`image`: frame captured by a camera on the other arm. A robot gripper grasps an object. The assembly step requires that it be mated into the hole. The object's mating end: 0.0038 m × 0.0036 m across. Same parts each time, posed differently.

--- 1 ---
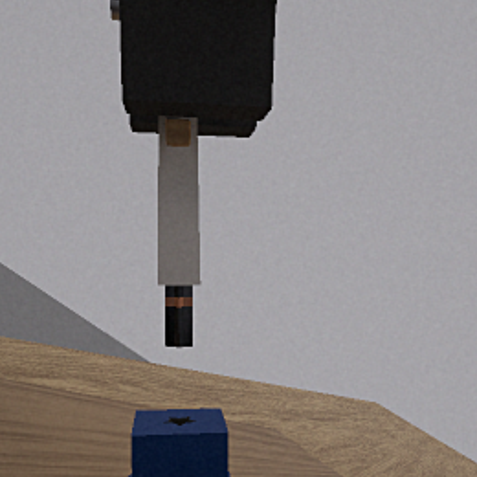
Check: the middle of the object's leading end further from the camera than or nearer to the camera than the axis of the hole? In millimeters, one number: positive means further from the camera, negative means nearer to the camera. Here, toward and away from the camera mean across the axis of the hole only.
0
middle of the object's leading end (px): [179, 345]

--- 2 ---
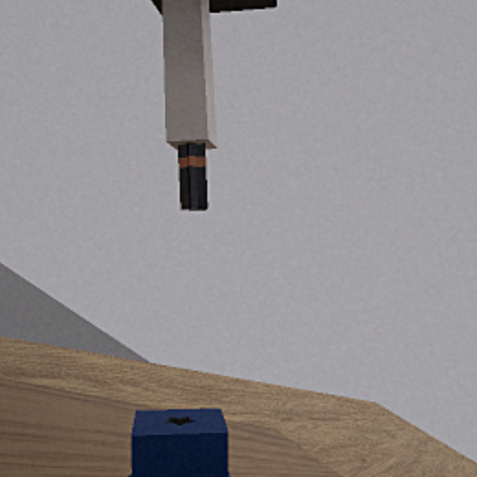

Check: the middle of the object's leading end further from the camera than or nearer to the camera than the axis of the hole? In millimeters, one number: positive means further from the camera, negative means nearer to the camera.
0
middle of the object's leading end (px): [195, 209]

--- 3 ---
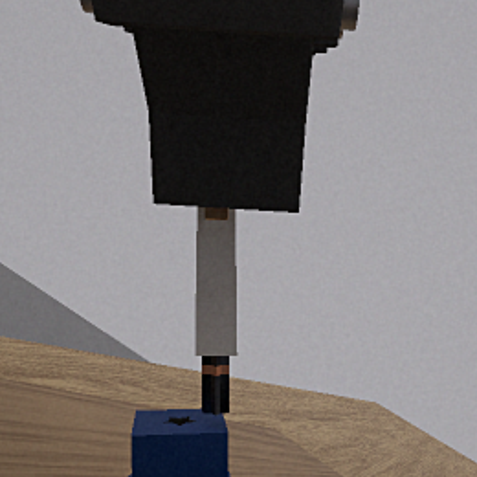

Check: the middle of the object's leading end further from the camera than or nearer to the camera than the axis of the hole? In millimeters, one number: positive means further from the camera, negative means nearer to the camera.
-1
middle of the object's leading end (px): [215, 412]
